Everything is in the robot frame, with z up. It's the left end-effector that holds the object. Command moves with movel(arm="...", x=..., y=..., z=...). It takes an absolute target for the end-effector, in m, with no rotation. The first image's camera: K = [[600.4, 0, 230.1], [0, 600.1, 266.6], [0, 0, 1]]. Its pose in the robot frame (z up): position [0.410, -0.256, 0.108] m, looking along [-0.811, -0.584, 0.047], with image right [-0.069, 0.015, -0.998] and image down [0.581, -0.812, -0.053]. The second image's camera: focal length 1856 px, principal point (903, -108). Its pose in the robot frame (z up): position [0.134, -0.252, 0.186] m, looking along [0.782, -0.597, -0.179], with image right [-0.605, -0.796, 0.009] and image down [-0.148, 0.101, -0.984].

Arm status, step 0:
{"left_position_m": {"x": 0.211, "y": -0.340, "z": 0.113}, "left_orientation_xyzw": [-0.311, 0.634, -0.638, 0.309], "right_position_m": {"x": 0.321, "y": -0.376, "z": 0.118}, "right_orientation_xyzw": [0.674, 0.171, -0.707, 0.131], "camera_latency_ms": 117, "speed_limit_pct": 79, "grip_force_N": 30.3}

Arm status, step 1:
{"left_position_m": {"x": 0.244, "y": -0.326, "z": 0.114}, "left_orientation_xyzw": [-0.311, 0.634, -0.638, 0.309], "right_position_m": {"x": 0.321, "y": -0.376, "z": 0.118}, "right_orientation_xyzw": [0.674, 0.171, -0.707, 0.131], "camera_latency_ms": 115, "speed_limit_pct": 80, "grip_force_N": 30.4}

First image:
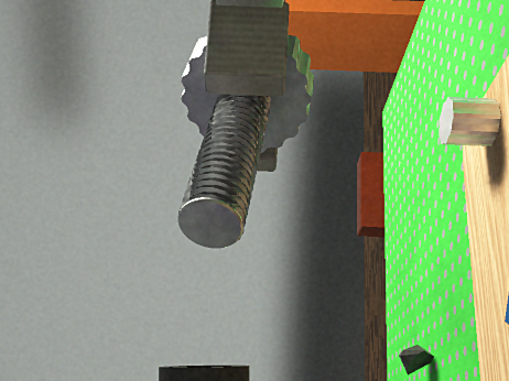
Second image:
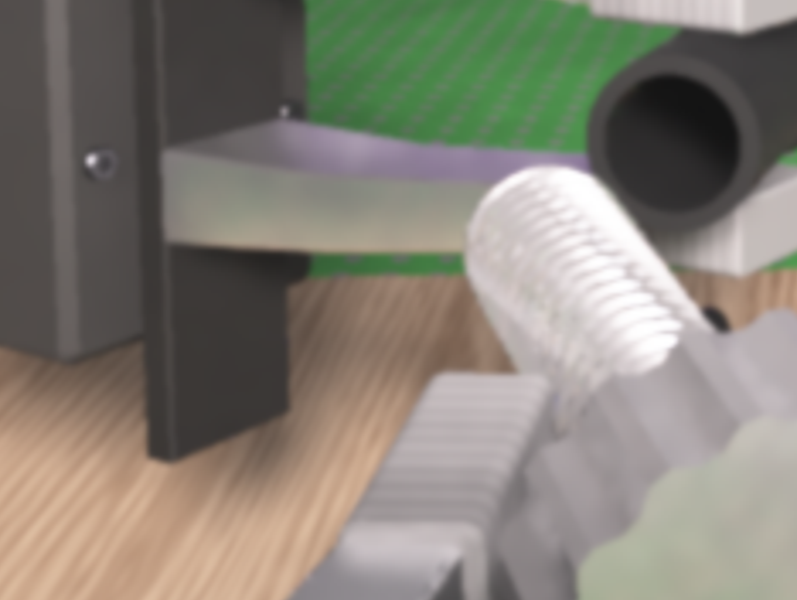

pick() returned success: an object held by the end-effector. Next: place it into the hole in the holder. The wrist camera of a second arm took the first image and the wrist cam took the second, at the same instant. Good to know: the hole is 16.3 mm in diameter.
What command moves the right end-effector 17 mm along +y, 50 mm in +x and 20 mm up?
movel(arm="right", x=0.371, y=-0.359, z=0.138)
